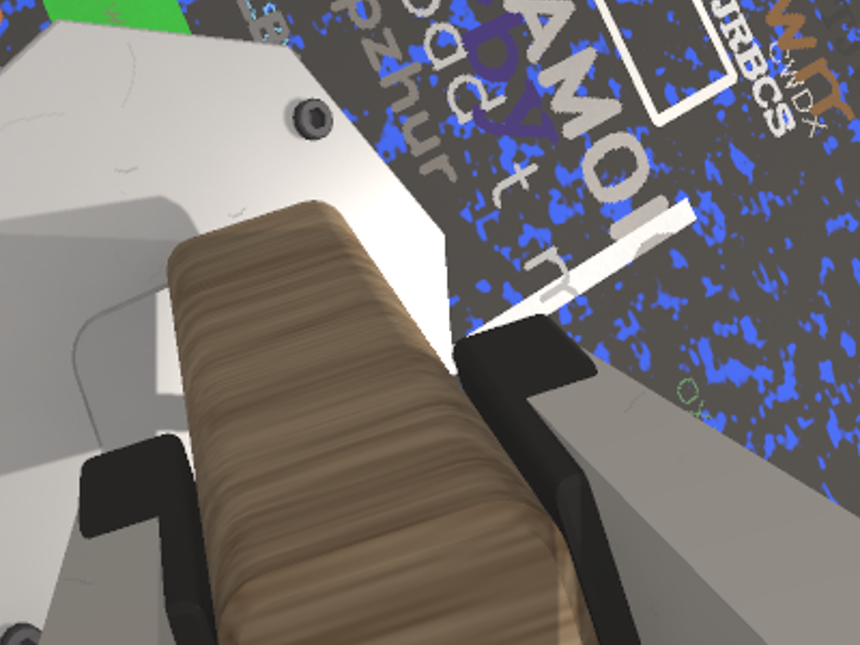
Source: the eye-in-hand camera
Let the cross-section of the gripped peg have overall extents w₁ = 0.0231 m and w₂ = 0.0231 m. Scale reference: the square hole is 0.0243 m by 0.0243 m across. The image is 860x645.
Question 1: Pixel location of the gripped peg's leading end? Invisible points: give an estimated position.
[274, 306]

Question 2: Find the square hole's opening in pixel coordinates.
[184, 392]

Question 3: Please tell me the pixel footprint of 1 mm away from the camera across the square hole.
7.2

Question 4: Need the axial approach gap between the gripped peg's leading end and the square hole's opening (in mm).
6.4 mm

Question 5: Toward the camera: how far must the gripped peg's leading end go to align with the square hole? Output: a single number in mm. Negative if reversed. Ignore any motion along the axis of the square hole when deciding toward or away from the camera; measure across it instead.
9.8

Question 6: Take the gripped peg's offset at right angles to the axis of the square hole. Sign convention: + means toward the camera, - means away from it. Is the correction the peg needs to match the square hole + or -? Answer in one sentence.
The correction is +.

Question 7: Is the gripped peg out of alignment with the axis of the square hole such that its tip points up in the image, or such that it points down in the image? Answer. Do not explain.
up

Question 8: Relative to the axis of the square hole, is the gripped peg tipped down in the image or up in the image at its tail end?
down

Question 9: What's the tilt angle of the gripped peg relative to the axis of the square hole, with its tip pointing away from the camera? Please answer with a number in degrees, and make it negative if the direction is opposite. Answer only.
25

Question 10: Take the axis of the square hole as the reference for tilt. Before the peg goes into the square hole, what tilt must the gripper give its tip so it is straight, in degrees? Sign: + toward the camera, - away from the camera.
+25°
